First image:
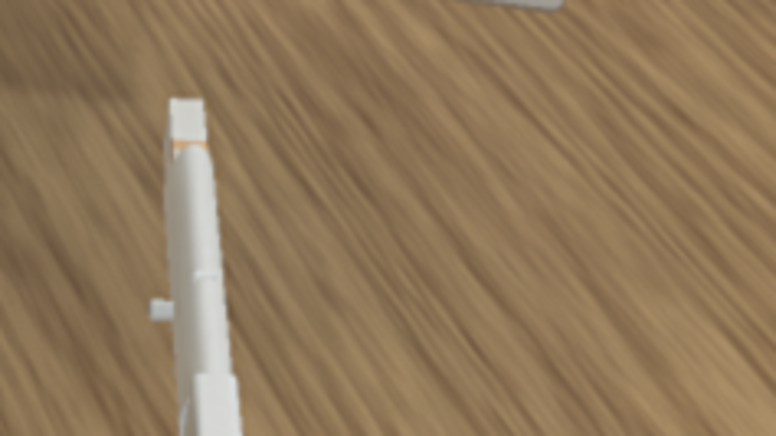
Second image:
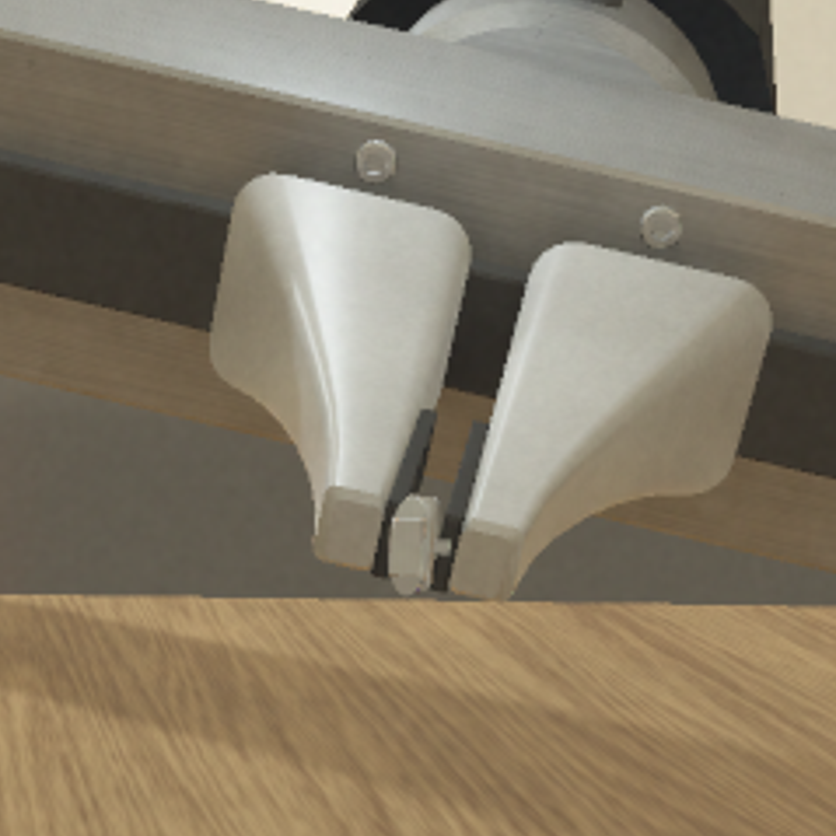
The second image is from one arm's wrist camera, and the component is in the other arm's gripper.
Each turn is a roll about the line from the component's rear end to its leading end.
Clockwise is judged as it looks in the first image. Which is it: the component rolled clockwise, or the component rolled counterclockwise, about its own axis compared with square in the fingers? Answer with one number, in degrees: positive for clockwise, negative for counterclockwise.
10

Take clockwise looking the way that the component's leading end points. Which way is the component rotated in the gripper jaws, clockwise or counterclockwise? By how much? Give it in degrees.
Clockwise, 10°

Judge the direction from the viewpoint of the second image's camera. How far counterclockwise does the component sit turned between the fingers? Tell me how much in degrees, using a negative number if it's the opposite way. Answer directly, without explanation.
10
